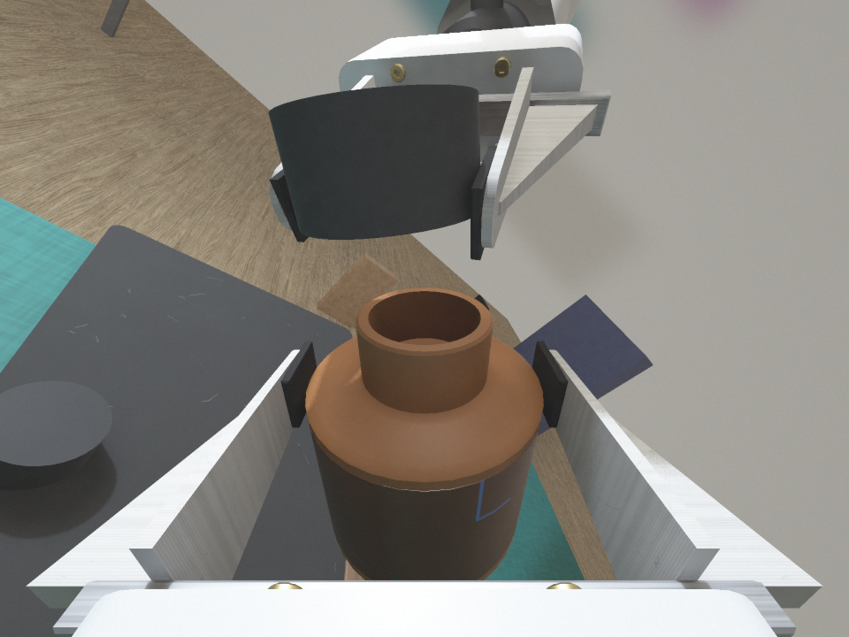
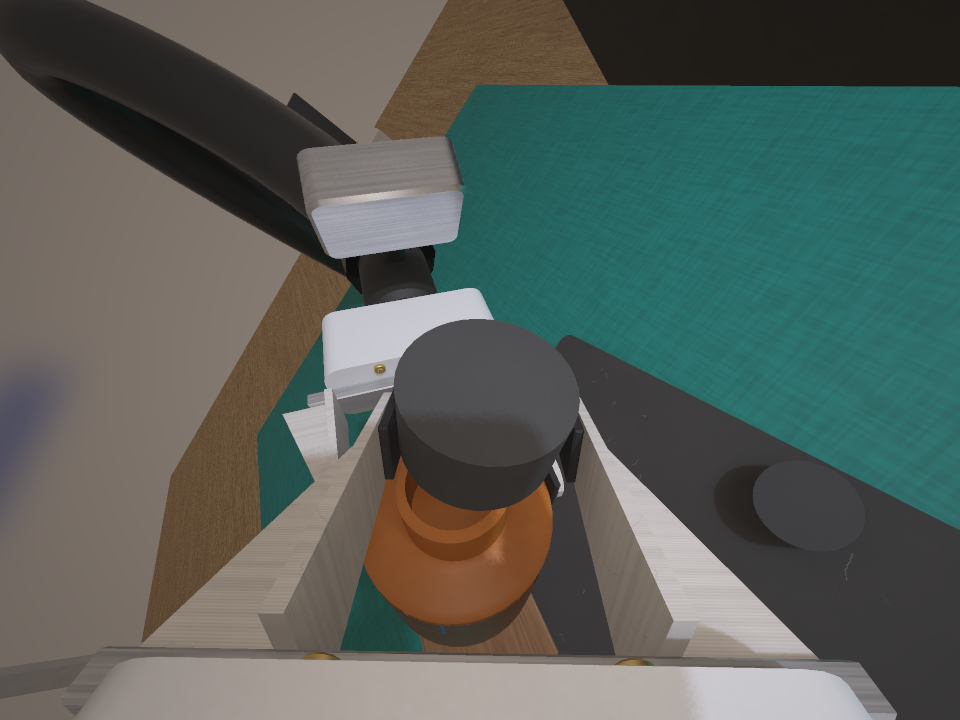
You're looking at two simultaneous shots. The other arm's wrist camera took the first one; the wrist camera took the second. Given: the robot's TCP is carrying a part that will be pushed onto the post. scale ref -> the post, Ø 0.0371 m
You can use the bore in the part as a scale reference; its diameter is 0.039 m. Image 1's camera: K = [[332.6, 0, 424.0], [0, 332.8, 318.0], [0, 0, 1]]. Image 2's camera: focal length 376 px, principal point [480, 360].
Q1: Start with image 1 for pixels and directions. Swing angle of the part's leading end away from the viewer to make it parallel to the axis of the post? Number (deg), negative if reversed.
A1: 2.6

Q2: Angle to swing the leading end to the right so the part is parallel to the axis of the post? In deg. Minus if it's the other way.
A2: -5.5

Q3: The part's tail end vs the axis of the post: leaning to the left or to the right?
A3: Left

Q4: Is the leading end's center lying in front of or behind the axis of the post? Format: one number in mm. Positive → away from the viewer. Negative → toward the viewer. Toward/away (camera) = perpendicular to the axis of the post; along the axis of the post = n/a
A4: 1.2

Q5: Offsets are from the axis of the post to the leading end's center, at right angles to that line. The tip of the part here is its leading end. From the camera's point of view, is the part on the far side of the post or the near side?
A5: The far side
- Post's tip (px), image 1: [424, 314]
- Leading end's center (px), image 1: [391, 217]
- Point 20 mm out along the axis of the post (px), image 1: [424, 241]
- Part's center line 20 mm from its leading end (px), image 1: [377, 119]
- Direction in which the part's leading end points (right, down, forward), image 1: [0.10, 0.89, 0.45]
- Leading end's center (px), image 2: [477, 433]
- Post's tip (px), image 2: [453, 480]
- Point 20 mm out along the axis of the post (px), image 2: [449, 448]
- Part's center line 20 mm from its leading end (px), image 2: [487, 387]
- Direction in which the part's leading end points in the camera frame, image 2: [-0.11, 0.67, 0.73]
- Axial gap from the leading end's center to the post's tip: 25.5 mm
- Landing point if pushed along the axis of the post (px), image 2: [477, 476]
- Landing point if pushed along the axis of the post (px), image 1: [396, 312]
